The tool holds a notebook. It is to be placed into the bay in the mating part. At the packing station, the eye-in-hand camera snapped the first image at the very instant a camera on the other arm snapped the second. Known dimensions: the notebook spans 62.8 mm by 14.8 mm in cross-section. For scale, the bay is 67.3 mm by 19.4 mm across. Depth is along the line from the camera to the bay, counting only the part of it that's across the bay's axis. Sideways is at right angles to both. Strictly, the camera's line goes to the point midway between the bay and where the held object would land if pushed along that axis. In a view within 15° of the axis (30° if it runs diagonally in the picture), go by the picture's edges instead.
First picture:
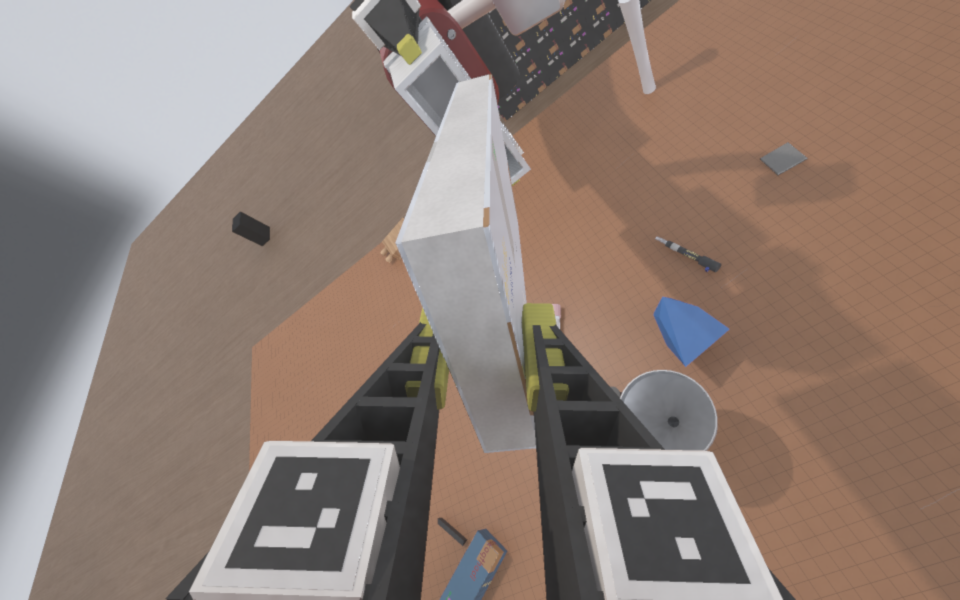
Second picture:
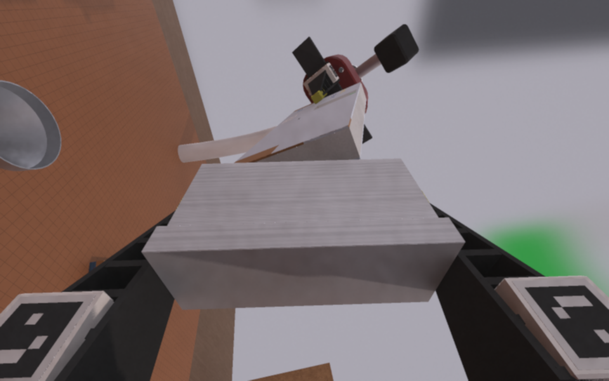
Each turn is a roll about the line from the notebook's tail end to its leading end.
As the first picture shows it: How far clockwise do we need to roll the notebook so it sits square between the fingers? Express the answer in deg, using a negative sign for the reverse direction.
13
